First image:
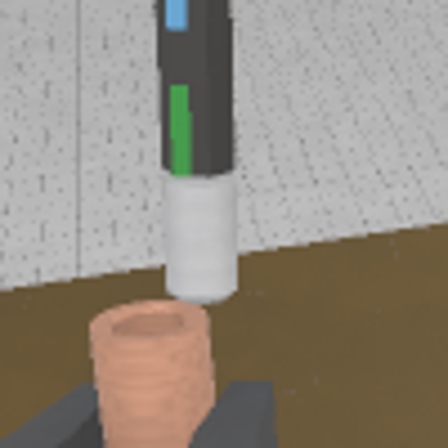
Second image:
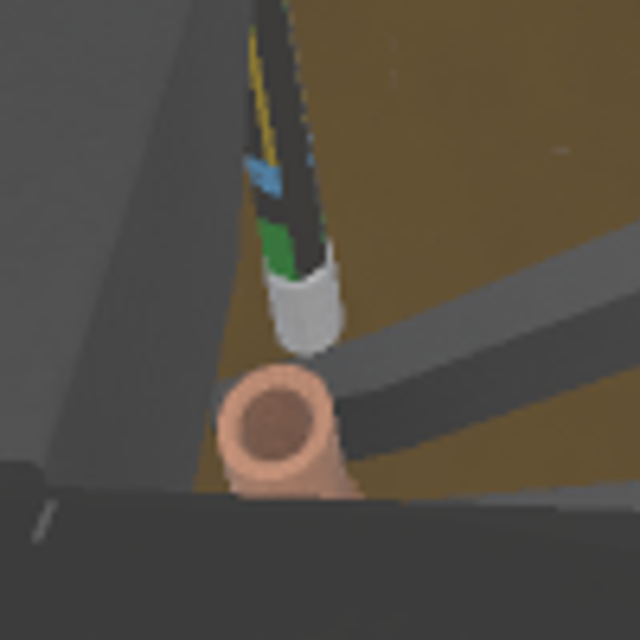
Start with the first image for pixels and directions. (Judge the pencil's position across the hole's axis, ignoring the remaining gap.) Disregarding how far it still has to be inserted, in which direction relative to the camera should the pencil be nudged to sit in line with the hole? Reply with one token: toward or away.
away
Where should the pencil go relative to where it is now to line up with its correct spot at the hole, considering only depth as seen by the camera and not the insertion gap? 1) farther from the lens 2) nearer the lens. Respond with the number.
1
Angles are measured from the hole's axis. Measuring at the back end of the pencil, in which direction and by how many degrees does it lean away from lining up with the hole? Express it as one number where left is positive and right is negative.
-4°
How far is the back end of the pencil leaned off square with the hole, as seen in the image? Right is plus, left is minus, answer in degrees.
4°
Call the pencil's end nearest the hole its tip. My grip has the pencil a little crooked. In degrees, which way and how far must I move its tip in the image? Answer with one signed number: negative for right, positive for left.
-4°
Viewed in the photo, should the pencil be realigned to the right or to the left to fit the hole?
Left
